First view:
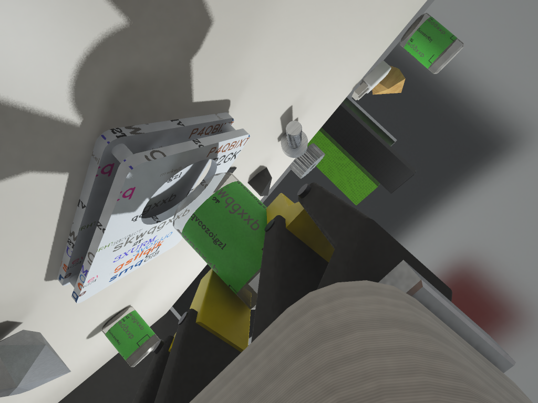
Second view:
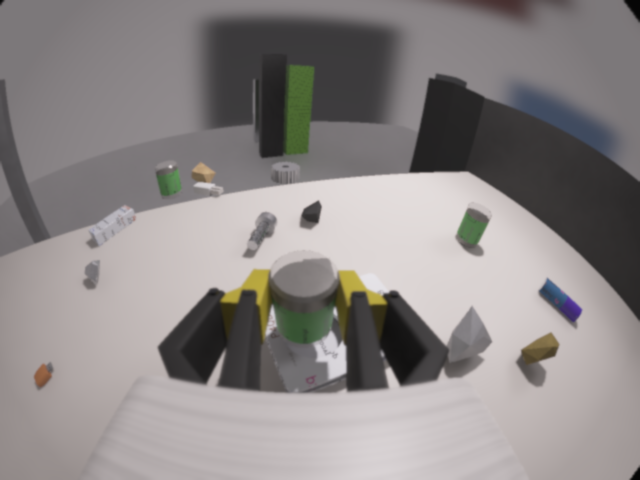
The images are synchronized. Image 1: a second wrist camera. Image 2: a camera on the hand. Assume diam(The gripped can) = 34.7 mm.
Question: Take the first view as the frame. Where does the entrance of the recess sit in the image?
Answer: x=181, y=192
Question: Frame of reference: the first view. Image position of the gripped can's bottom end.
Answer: x=201, y=198
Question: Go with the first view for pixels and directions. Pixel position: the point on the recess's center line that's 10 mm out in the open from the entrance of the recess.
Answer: x=196, y=208
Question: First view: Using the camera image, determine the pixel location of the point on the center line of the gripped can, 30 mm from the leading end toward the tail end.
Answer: x=248, y=246
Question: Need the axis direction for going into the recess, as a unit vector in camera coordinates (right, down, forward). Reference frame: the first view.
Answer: [-0.69, -0.71, 0.13]
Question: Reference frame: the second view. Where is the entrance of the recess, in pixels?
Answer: x=312, y=329
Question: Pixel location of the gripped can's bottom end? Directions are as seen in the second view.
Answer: x=303, y=325
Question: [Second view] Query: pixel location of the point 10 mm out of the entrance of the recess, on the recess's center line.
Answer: x=313, y=322
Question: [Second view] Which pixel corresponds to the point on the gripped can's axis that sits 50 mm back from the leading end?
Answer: x=303, y=272
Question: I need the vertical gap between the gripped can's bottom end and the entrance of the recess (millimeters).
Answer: 9.6 mm
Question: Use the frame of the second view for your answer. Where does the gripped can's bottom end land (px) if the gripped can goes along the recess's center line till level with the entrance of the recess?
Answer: x=303, y=332
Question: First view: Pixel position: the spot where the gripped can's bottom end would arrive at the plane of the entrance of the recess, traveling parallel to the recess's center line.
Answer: x=187, y=183
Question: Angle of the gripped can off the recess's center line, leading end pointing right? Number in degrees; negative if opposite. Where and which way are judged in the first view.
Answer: -1.3
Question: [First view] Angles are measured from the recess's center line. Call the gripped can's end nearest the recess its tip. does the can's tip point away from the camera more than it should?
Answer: yes
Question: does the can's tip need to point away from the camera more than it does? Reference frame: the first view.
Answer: no
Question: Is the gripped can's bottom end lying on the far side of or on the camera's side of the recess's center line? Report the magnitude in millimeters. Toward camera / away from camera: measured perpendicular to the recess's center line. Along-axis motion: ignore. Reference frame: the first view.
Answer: camera's side, 4.7 mm
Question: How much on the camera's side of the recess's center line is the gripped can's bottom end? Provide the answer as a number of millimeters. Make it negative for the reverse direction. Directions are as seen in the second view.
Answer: 2.9
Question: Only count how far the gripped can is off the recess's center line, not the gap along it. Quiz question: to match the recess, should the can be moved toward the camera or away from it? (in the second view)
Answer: Away from it
